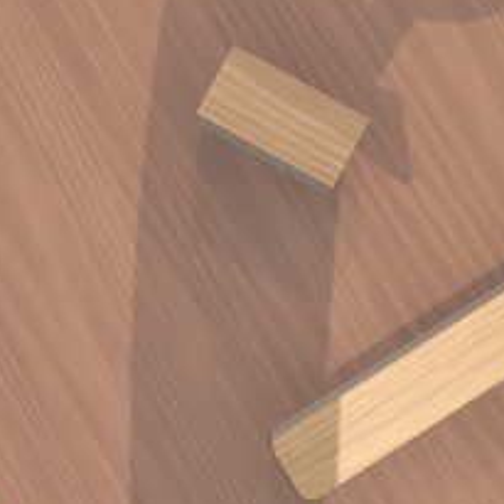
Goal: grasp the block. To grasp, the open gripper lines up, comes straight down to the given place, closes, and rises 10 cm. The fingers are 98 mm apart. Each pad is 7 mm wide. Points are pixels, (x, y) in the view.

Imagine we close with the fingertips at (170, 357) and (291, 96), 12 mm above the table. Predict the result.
A finger hits the block on the way in.
